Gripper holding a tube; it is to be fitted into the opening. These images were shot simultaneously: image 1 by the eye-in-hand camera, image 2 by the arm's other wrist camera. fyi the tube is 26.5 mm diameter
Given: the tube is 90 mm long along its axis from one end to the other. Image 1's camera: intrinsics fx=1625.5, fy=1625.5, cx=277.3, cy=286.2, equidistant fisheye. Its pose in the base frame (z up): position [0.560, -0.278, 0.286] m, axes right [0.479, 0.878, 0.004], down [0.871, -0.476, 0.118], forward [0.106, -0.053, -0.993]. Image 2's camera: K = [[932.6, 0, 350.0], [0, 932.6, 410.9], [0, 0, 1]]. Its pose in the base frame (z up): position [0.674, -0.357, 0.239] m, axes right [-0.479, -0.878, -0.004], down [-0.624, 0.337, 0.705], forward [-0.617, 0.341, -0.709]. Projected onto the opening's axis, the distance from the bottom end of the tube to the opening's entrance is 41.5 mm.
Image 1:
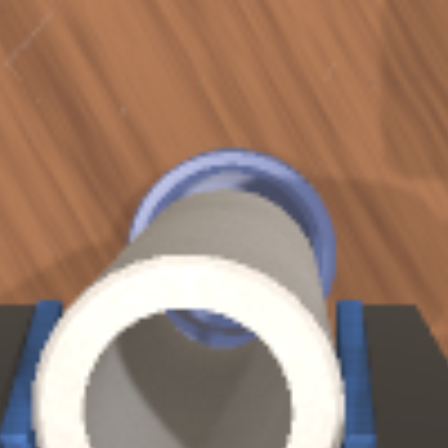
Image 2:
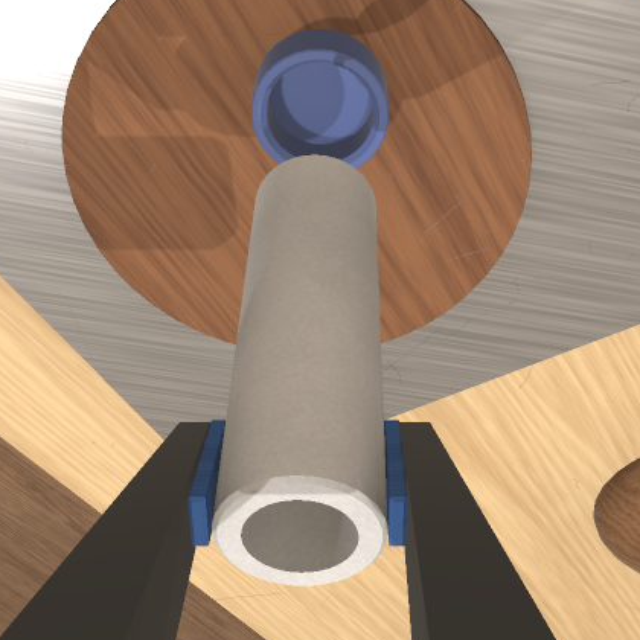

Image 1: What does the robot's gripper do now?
It's lined up and straight, so guide it straight in.
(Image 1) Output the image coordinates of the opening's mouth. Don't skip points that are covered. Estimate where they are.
(231, 255)
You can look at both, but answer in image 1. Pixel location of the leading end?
(223, 284)
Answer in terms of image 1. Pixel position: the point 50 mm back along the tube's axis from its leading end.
(207, 339)
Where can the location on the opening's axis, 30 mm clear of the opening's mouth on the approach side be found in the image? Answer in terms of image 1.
(226, 275)
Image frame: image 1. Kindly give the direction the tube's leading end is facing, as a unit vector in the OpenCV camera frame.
[0.00, -0.12, 0.99]
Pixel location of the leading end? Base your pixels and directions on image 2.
(315, 209)
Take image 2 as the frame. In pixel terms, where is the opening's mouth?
(319, 117)
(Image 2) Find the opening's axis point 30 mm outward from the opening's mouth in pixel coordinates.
(316, 181)
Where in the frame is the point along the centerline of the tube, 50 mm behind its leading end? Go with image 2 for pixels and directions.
(308, 361)
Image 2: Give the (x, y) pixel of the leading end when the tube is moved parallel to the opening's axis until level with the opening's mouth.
(320, 118)
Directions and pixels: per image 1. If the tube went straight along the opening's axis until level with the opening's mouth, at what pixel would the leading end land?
(230, 254)
